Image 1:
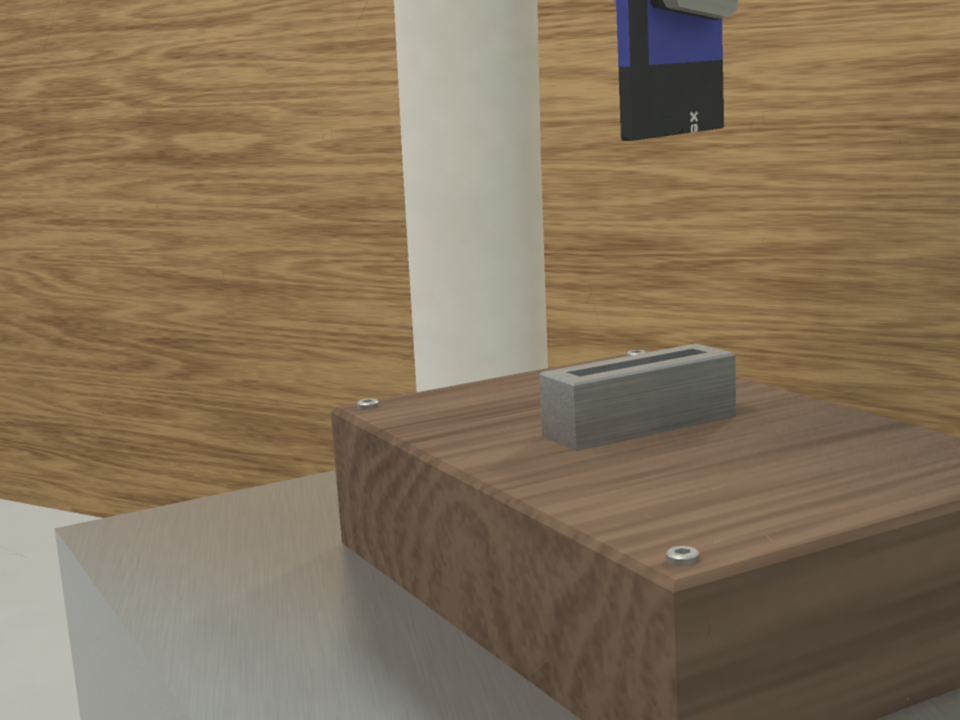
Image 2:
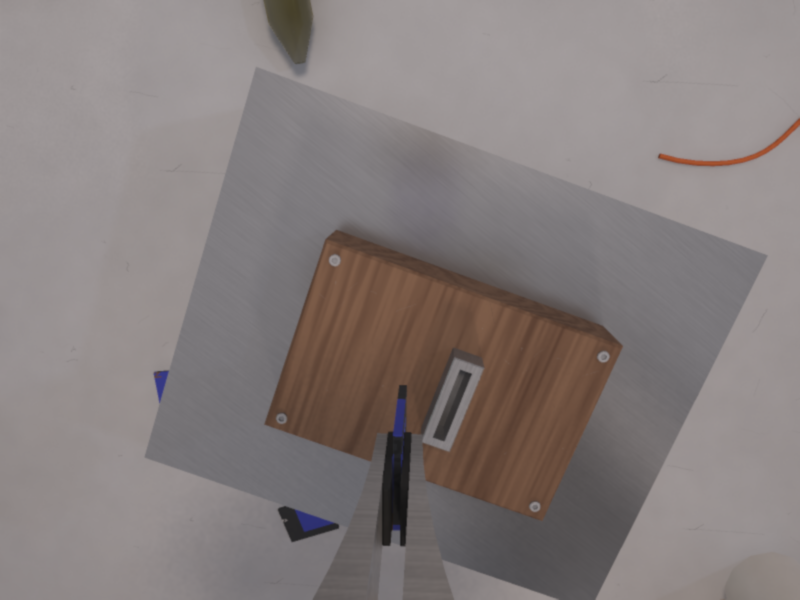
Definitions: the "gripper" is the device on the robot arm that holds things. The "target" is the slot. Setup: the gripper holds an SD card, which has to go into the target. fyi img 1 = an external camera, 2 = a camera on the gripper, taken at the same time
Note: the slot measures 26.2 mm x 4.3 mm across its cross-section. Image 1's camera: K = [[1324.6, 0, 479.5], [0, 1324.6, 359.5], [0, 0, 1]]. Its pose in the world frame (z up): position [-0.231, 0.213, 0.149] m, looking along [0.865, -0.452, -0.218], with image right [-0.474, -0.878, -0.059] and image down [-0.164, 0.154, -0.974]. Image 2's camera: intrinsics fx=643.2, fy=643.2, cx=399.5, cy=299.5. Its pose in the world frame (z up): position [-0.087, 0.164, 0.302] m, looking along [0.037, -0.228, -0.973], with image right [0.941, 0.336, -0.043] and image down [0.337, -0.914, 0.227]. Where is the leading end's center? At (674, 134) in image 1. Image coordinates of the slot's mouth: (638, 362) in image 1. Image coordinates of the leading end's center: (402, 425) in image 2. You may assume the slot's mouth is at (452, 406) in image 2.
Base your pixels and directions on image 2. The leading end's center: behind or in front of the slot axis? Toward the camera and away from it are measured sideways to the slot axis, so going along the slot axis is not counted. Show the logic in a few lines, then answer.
Image 2: leading end at (402, 425), slot at (452, 406)
Image 1: leading end at (674, 134), slot at (638, 362)
Let g be the gap along the axis, d the offset away from image 2's camera, and s the offset to the right in image 2
s ≈ -15.1 mm
In image 2 it looks 4.2 mm out along the axis: 0.38 g + 0.92 d + 0.08 s = 4.2
In image 1 it looks 33.8 mm out along the axis: 0.97 g + 0.18 d + 0.13 s = 33.8
Solving: g = 38.7 mm, d = -10.1 mm
Answer: in front

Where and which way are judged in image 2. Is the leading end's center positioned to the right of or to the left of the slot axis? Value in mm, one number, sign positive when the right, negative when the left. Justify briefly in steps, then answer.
Leading end at (402, 425), slot at (452, 406)
Gap along the axis ≈ 38.6 mm
Pushed straight in, it lands at (407, 377)
Its miss has a component of 44.8 px to the left
Scale that way ≈ 2.98 px/mm
Offset = 44.8 / 2.98 = 15.0 mm
Answer: -15.0

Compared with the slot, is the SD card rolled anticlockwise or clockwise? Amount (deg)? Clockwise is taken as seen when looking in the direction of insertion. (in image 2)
anticlockwise, 19°
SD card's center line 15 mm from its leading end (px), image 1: (671, 31)
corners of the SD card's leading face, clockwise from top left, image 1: (620, 141), (712, 128), (724, 128), (632, 141)
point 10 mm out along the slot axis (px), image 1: (636, 303)
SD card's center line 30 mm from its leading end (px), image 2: (397, 479)
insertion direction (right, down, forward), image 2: [0.04, -0.23, 0.97]
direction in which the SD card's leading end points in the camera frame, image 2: [0.04, -0.23, 0.97]
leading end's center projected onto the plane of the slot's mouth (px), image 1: (681, 385)
